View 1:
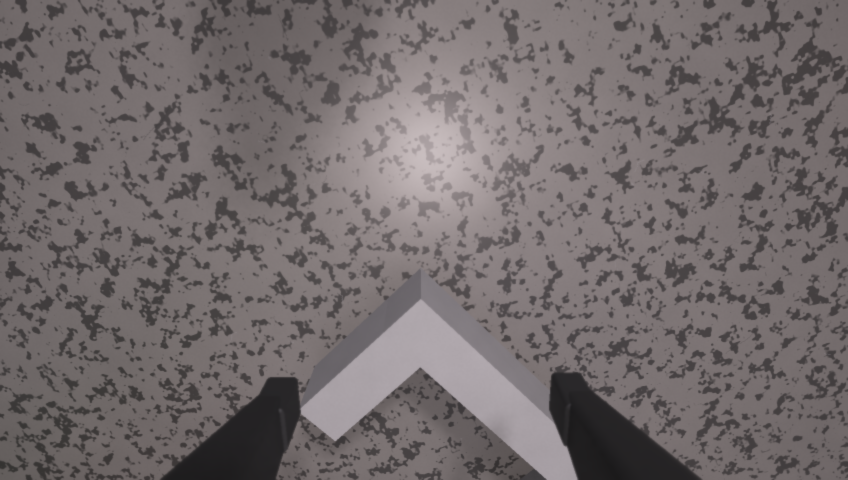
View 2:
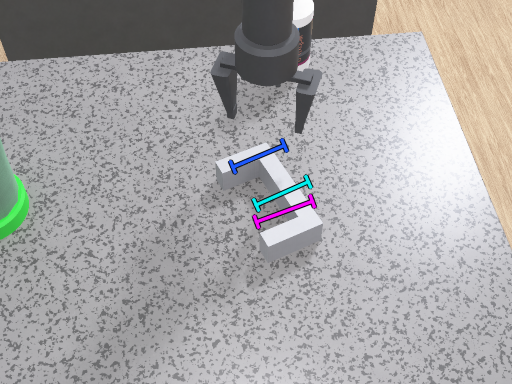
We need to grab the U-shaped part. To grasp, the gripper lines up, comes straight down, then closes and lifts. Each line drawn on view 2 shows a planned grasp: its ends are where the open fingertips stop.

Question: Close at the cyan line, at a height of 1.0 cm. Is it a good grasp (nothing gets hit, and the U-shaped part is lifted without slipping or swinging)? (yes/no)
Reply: yes
